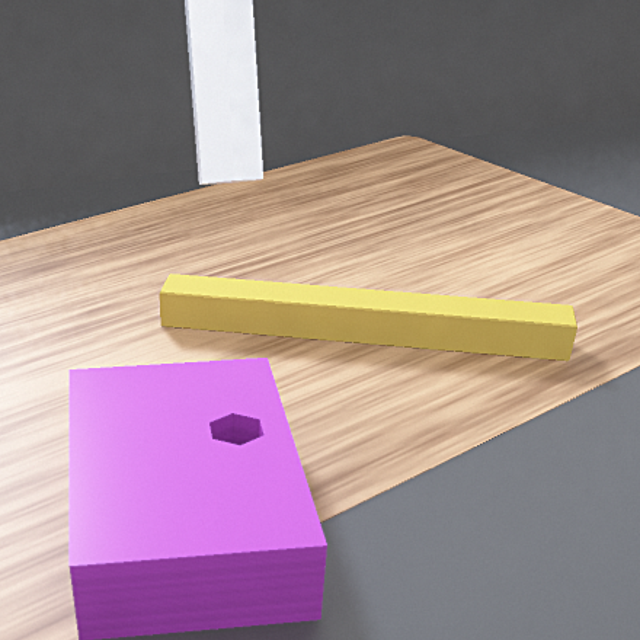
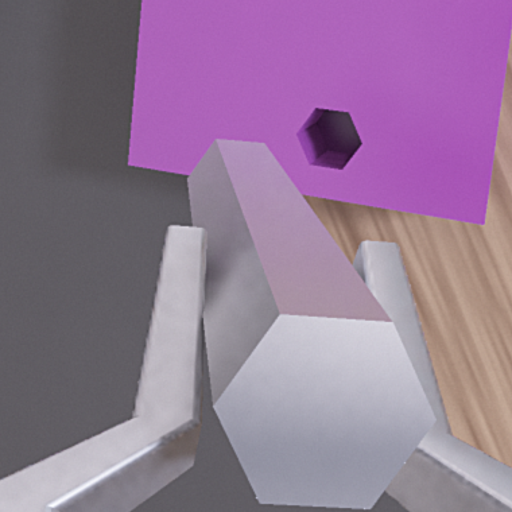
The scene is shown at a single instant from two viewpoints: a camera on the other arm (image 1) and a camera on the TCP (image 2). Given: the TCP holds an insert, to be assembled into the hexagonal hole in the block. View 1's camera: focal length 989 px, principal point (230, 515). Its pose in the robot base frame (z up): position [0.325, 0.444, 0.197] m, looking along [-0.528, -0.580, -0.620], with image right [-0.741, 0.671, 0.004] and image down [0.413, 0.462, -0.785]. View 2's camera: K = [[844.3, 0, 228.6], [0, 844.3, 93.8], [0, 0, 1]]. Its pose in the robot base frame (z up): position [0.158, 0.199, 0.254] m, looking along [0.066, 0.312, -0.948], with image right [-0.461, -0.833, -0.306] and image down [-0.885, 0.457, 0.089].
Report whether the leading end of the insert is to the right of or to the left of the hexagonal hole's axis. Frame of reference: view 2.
Left

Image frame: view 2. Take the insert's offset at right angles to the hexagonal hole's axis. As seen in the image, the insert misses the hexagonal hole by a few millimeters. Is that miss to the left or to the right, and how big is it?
To the left, 2 mm

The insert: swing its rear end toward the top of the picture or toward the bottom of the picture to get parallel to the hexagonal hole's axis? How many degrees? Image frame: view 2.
0°

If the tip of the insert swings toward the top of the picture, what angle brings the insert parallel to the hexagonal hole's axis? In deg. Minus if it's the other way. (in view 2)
0

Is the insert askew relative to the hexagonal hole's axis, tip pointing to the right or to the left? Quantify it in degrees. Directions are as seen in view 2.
22° left

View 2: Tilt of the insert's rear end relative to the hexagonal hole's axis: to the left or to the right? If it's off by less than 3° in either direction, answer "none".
Right

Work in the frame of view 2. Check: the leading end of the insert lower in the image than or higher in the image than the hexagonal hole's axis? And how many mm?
3 mm higher
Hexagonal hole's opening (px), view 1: (236, 428)
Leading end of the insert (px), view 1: (230, 181)
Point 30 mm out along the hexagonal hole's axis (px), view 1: (237, 342)
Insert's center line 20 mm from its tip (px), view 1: (225, 99)
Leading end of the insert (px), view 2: (235, 182)
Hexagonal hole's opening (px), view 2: (329, 138)
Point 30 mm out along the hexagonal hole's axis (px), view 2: (304, 156)
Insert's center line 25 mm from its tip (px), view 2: (248, 215)
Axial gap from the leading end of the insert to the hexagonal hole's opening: 78 mm
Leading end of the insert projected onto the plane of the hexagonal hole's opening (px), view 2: (321, 128)
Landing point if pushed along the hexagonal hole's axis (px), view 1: (229, 433)
